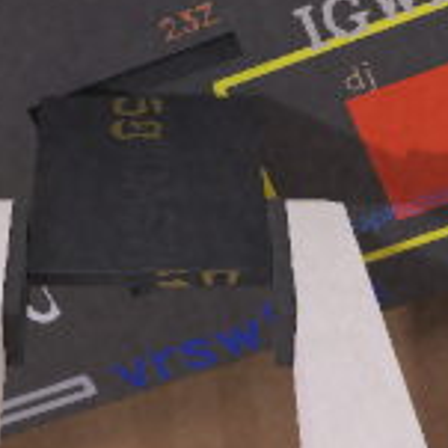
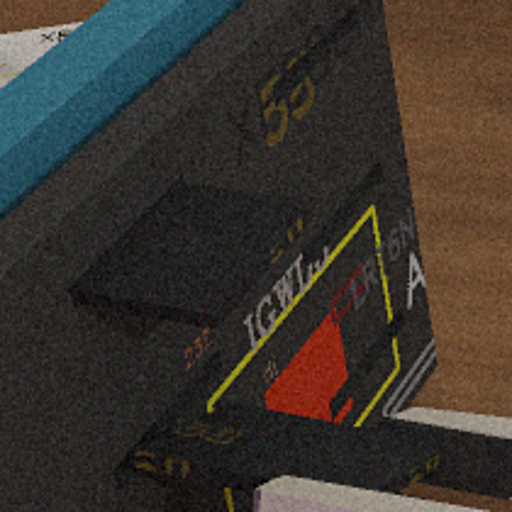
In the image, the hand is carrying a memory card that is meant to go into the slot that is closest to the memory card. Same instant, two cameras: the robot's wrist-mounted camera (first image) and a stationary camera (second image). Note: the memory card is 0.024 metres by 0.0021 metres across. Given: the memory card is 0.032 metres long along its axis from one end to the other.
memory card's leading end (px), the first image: (147,103)
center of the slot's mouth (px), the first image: (134,82)
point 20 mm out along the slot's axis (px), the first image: (134,184)
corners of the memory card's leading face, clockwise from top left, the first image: (40,95), (255,94), (254,110), (41,111)
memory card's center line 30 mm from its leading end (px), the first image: (149,266)
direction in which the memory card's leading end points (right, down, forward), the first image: [-0.01, -0.60, 0.80]
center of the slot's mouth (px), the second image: (169,417)
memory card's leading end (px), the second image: (183,432)
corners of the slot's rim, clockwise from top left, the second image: (218,348), (222,369), (117,493), (112,471)
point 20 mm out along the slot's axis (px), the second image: (307,446)
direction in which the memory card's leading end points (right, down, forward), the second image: [-0.90, -0.07, 0.43]
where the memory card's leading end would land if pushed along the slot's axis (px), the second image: (175,430)
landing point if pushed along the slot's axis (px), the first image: (147,97)
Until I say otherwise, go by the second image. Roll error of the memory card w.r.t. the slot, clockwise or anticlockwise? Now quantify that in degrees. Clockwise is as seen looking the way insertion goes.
clockwise, 24°
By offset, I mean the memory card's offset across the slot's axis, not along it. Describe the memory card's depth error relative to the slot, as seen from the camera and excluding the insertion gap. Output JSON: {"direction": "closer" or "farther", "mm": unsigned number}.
{"direction": "farther", "mm": 2}
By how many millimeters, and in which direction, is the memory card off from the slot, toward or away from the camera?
2 mm away from the camera
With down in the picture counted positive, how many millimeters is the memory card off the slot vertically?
1 mm
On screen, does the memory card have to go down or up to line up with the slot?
Up
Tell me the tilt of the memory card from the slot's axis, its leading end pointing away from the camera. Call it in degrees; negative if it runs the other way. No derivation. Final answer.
0
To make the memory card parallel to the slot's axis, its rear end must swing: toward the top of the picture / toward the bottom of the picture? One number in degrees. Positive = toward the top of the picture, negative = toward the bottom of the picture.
0
